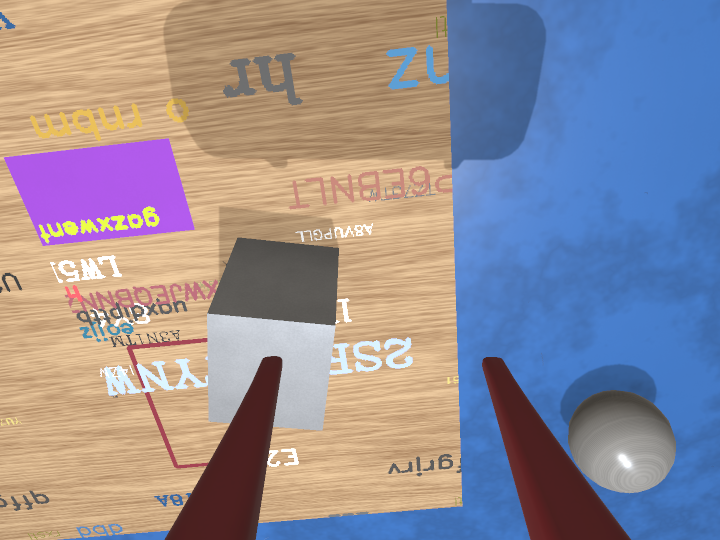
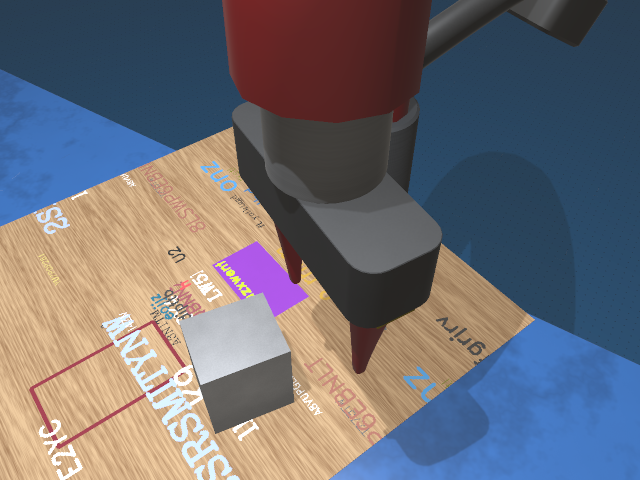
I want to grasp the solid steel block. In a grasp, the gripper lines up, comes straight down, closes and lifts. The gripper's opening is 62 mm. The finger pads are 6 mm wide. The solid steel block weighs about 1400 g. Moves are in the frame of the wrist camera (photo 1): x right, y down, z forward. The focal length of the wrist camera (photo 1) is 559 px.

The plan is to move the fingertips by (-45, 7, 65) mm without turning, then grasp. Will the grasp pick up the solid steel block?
Yes

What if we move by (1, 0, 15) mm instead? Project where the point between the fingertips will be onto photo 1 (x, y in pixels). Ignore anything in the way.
(384, 354)

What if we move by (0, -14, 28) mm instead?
(379, 310)
